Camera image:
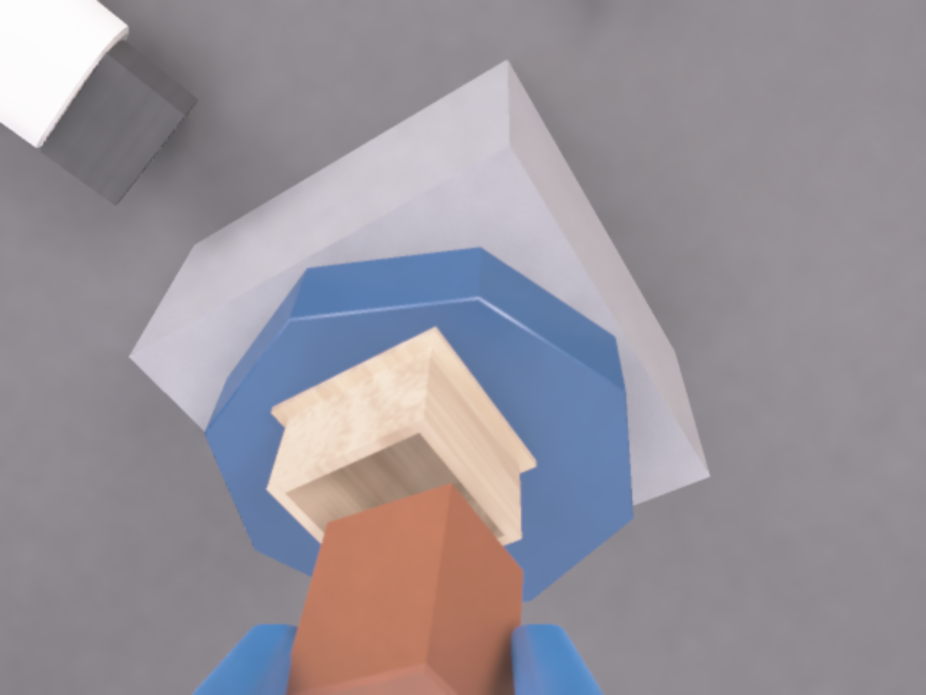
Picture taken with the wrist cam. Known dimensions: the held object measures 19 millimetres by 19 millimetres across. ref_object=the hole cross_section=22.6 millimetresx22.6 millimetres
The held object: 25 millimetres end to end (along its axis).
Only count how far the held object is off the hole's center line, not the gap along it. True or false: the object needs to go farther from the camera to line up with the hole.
True
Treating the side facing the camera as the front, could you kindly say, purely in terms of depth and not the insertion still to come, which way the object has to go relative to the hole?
Toward the back
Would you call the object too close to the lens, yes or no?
Yes
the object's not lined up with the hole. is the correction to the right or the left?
to the left
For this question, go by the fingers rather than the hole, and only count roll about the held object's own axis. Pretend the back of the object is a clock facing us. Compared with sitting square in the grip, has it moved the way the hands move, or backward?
It has moved backward, 30°.
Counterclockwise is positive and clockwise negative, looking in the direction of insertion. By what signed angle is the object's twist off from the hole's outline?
-2°
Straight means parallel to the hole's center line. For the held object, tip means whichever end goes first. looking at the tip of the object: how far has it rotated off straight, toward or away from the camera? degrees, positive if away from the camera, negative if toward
-4°
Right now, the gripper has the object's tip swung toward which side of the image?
Right
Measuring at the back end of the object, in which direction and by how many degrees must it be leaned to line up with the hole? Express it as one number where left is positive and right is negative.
-3°
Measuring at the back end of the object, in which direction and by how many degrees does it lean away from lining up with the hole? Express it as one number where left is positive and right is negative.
+3°
